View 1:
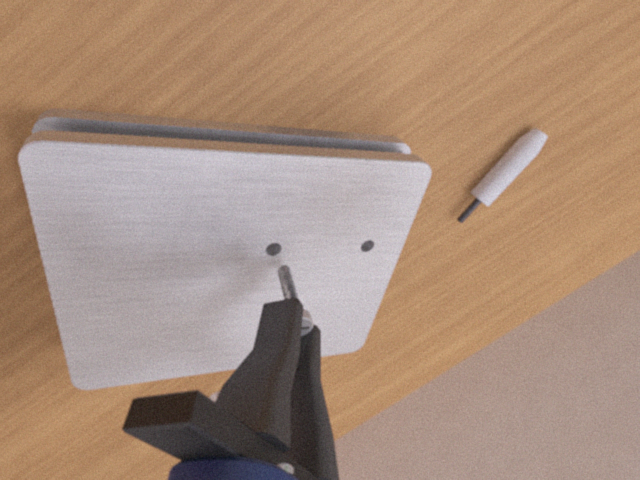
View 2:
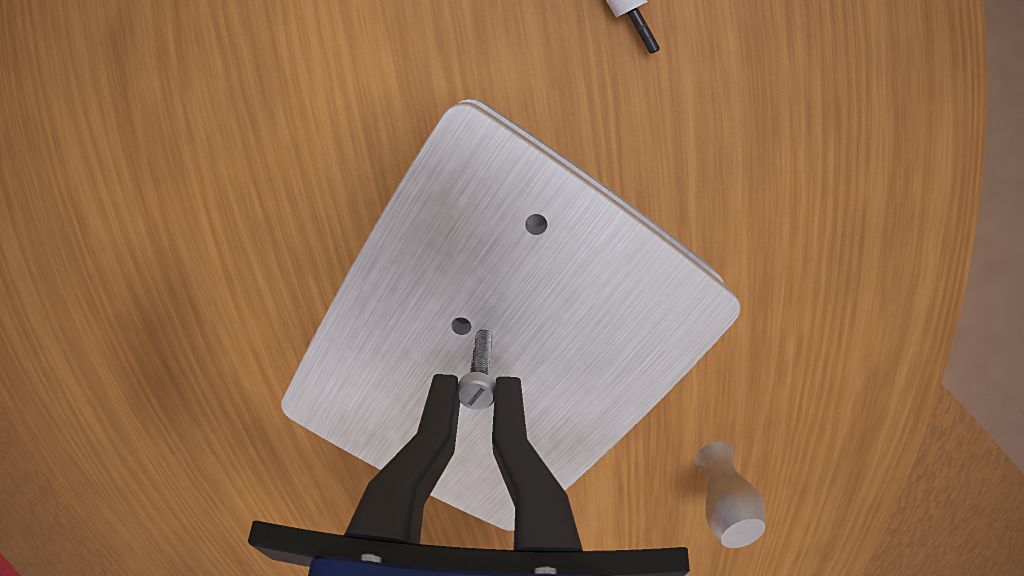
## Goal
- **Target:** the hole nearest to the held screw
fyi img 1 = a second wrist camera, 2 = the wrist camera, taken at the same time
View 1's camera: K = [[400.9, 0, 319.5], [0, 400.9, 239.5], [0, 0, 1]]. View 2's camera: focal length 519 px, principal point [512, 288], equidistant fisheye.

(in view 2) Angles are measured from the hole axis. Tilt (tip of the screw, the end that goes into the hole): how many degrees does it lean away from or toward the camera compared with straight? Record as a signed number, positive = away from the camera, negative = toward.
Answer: -4°
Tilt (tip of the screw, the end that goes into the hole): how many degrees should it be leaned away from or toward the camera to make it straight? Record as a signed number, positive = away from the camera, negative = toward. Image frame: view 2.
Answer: 4°
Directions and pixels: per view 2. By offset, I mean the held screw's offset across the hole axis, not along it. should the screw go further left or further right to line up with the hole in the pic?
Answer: further left
